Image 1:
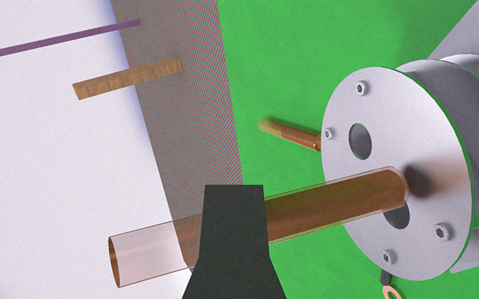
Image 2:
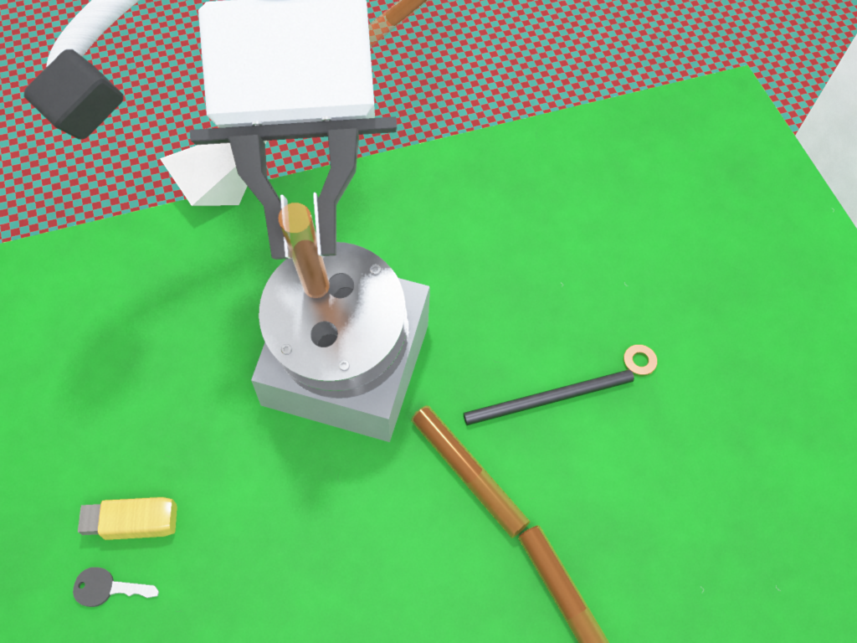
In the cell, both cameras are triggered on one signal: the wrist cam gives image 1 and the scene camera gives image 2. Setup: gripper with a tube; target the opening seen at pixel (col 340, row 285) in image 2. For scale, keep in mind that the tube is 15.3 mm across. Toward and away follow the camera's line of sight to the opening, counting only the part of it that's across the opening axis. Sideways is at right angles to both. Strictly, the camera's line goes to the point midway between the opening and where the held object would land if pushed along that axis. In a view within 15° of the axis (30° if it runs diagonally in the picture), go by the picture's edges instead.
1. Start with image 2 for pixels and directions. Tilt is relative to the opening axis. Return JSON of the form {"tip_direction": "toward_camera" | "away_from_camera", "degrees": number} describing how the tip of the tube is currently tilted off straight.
{"tip_direction": "away_from_camera", "degrees": 2}

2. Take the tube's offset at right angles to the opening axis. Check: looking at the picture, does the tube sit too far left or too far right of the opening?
Too far left

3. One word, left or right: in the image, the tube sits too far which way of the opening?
left

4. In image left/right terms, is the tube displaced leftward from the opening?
Yes

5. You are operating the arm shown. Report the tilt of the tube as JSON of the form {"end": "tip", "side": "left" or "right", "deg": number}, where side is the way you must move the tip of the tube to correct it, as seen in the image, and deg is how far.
{"end": "tip", "side": "right", "deg": 2}

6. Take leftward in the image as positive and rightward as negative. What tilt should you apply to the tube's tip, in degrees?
-2°

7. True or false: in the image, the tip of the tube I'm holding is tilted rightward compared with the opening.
False
